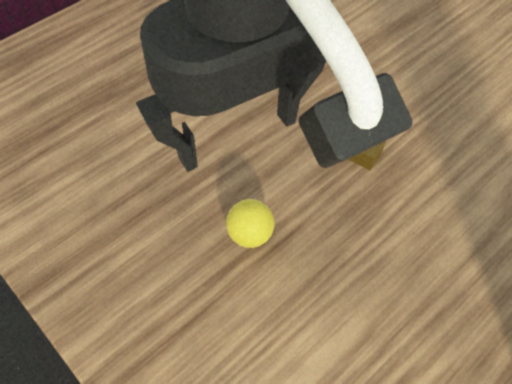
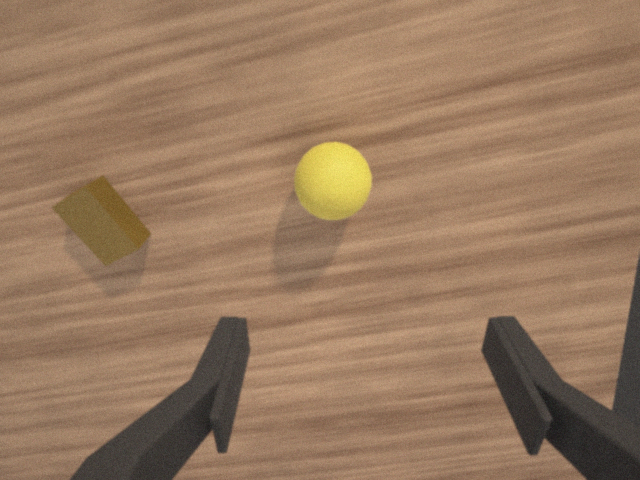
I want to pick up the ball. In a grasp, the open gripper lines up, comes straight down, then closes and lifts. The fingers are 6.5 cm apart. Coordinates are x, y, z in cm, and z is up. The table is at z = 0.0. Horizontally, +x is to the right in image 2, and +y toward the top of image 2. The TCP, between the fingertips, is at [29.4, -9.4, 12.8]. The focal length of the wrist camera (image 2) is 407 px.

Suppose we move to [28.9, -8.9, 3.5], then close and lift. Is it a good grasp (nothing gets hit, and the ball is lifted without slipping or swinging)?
No.

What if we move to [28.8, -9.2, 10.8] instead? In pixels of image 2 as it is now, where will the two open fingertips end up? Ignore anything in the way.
[239, 285] and [445, 284]

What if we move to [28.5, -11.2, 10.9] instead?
[235, 336] and [427, 336]

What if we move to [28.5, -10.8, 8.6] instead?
[246, 286] and [416, 285]

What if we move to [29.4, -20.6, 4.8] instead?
[288, 385] and [400, 386]

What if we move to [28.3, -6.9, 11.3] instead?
[210, 229] and [445, 228]

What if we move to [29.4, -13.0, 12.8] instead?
[258, 419] and [461, 420]

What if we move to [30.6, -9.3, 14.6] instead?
[285, 385] and [562, 386]
